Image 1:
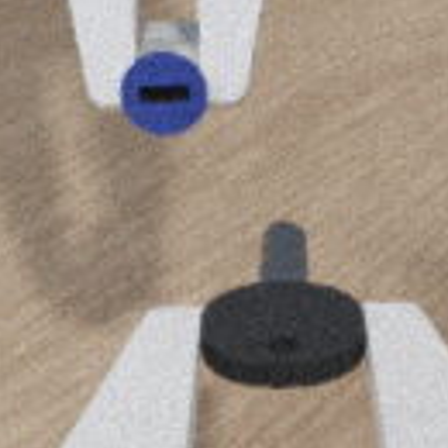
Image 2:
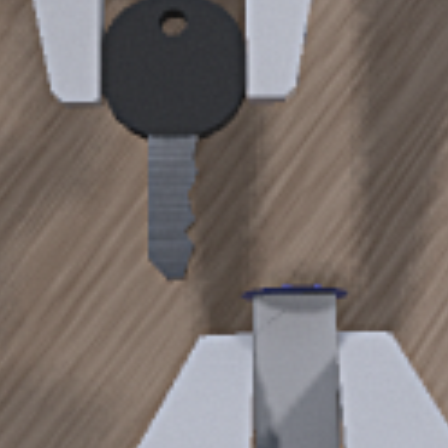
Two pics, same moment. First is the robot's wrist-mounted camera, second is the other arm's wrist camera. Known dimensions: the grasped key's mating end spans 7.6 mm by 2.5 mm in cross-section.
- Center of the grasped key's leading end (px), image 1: (280, 228)
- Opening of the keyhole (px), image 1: (164, 94)
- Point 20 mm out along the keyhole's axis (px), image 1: (153, 142)
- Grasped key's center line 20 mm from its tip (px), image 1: (281, 290)
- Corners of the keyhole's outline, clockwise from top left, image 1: (137, 86), (189, 84), (190, 101), (139, 103)
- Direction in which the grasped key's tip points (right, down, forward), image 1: [0.00, -0.41, 0.91]
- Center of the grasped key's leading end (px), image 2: (175, 279)
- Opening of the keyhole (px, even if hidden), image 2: (294, 295)
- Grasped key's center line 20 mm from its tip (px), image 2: (174, 143)
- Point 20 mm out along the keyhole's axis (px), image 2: (290, 140)
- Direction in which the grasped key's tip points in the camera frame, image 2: [0.02, 0.98, -0.19]
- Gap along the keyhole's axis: 6 mm
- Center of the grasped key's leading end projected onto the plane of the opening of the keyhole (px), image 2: (175, 320)
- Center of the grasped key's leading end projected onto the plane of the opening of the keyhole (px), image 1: (280, 213)
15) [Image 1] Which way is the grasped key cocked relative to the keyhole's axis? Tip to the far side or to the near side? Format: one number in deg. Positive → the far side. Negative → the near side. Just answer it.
0.0
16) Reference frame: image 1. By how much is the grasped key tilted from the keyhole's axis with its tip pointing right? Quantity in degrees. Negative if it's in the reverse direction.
0.0
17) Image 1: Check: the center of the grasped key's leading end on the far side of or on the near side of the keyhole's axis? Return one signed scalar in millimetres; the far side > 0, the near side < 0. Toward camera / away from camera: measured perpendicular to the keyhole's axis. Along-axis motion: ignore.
18
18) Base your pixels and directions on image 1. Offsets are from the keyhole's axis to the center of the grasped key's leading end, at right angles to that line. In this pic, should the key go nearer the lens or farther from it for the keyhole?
Nearer
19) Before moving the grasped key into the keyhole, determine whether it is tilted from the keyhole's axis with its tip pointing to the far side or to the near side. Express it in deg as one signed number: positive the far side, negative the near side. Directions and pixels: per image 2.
0.0
